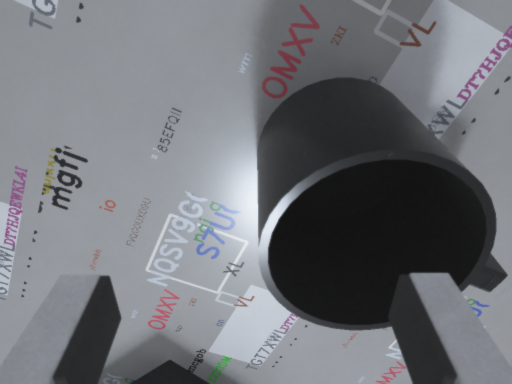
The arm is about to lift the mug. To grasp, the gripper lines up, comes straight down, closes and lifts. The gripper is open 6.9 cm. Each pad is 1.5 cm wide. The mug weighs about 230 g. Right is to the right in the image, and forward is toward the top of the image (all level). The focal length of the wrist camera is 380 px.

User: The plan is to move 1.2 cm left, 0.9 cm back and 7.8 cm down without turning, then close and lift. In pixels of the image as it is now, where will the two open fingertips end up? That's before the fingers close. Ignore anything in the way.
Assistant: (147, 174) and (305, 174)

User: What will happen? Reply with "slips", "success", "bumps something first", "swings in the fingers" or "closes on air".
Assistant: success
